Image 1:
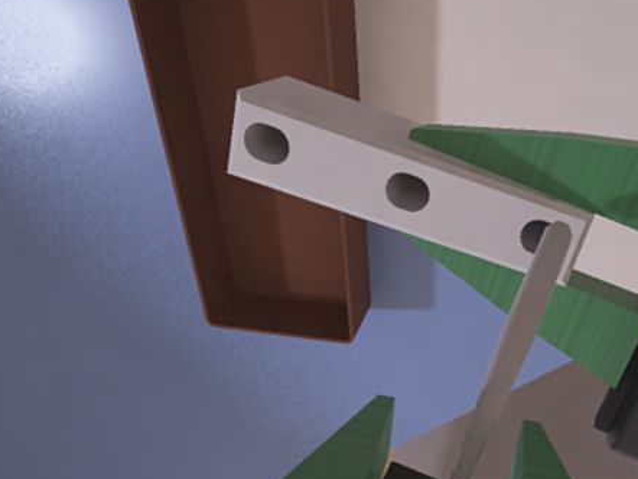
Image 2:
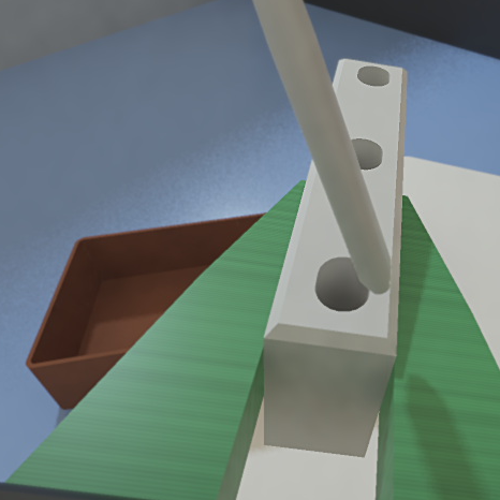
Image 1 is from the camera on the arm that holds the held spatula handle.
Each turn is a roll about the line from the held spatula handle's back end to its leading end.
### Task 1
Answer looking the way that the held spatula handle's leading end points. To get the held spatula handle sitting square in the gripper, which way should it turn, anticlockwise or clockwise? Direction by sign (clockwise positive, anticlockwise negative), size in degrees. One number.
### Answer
-6
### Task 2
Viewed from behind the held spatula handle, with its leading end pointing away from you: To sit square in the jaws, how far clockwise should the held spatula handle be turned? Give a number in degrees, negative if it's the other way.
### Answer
-6
